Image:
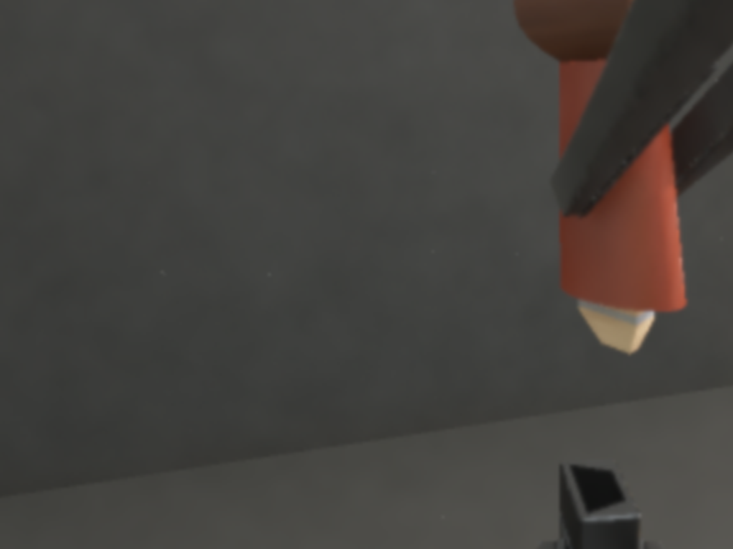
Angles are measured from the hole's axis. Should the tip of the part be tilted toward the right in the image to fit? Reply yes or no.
no
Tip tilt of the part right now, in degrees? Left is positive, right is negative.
-4.3°
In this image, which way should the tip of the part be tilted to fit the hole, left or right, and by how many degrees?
Left, 4.3 degrees
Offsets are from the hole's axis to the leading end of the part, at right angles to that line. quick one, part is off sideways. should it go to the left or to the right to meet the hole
to the left
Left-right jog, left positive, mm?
4 mm
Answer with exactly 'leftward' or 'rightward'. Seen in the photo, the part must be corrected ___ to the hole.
leftward
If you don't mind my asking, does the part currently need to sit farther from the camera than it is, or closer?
closer
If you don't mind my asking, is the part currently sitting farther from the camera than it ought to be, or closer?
farther
